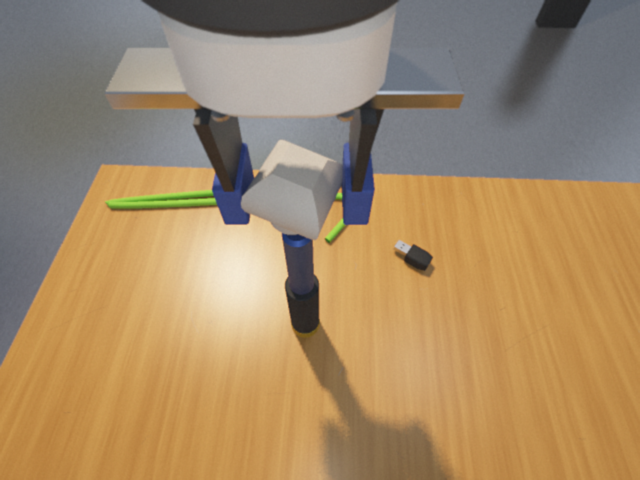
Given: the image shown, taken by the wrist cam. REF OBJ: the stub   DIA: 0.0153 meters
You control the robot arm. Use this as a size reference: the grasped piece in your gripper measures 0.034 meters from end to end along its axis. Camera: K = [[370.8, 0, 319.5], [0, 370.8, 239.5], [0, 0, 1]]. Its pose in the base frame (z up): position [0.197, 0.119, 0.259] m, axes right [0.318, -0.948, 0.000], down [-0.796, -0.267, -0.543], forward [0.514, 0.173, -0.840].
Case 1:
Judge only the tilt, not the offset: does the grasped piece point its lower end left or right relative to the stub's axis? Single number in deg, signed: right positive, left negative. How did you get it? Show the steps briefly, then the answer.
Lower end at (289, 217)
30 mm back along its center line: (299, 173)
If it were straight, that would be at (284, 173)
The difference has a component of 14.4 px right
At about 2.49 px/mm, that's 14.4 / 2.49 = 5.8 mm
Its upper end leans asin(5.8 / 30) = 11° that way, so its lower end points left
Answer: -11

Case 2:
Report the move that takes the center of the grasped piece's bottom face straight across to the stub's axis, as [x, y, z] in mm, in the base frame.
[-1.3, -3.7, 0.0]

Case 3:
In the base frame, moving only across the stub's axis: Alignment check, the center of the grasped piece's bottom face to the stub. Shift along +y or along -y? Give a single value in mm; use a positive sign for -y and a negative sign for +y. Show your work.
Move right ≈ 2.8 mm, along [0.43, -0.90, 0.00]
Move to the far side ≈ -2.8 mm, along [0.90, 0.43, 0.00]
y: 2.8 × -0.9 + -2.8 × 0.43 = -3.7 mm
Answer: 3.7

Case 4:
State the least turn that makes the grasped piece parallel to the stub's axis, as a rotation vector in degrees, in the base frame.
[-11, -4, 0]

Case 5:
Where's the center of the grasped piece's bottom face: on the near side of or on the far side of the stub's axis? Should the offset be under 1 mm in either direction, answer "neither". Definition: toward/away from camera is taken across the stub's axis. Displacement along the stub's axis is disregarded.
Far side

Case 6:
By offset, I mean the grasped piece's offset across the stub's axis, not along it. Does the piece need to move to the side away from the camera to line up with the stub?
No

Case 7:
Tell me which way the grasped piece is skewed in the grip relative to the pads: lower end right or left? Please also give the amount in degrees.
Left, 11 degrees

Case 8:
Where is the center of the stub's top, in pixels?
(296, 231)

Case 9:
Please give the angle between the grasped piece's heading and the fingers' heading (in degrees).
11 degrees

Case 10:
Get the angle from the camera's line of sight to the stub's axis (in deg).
34 degrees

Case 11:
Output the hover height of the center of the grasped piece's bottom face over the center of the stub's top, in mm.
7.9 mm

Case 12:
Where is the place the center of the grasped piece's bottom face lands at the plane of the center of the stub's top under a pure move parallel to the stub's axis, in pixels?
(290, 227)
